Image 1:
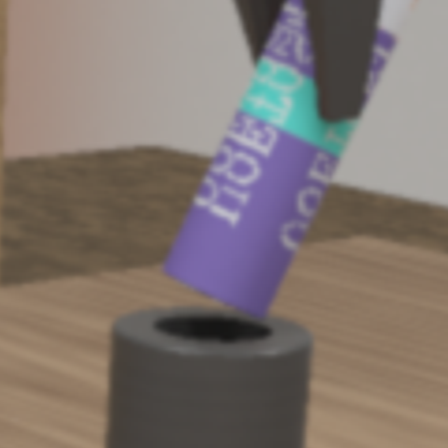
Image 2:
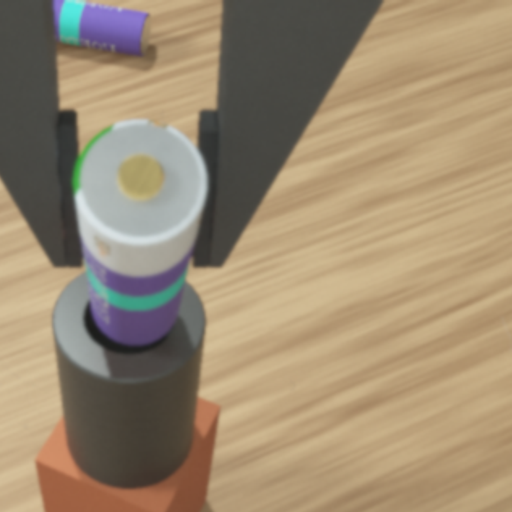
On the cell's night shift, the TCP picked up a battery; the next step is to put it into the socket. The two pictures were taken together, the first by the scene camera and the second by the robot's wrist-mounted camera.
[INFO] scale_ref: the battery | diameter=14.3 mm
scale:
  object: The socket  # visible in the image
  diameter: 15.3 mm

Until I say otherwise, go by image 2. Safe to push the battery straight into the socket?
No. Tilt the battery's upper end 24 degrees further from the camera, pivoting on its tip. Shift the battery 1.0 mm to the left. Then slide it straight in.
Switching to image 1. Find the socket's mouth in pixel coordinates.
(212, 328)
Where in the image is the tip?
(212, 296)
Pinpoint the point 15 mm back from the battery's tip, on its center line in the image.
(264, 187)
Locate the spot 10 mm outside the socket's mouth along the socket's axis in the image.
(217, 249)
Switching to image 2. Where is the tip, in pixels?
(135, 302)
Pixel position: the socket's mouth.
(129, 317)
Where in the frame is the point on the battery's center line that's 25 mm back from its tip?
(137, 253)
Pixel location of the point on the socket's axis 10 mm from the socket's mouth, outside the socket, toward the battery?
(128, 277)
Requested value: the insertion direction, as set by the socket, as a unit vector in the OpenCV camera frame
[0.00, 0.55, 0.84]
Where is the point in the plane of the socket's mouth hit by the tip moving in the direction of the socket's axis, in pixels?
(135, 317)
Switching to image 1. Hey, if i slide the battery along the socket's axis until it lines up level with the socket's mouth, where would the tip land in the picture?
(210, 326)
